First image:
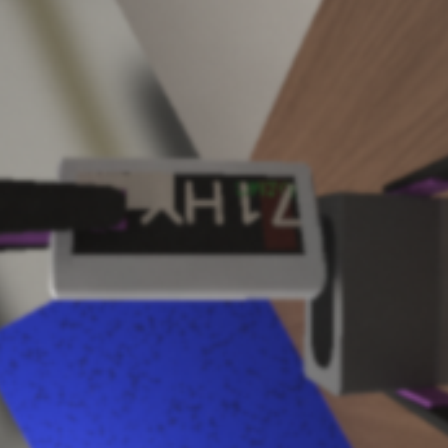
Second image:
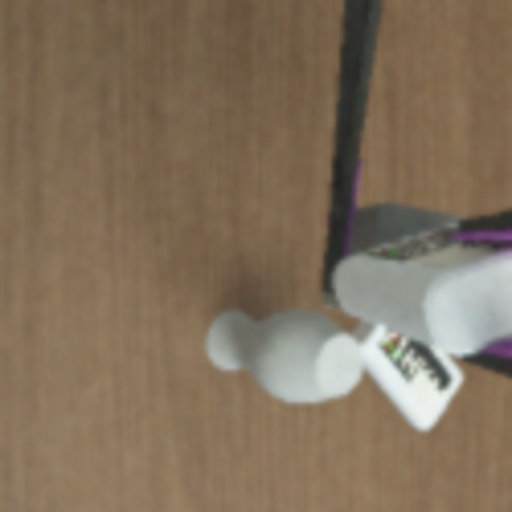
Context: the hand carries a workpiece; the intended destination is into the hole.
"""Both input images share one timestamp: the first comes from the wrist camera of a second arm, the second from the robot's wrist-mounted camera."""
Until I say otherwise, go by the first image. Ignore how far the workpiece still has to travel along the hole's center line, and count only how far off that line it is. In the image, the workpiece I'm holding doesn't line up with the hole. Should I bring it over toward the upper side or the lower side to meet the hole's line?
lower

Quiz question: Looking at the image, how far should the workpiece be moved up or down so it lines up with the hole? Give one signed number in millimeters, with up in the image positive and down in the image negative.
-15.5 mm

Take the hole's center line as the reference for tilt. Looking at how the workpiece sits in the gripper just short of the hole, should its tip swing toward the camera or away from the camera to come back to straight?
Its tip should swing 2° away from the camera.

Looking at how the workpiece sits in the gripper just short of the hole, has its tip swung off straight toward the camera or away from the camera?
Its tip has swung 2° toward the camera.
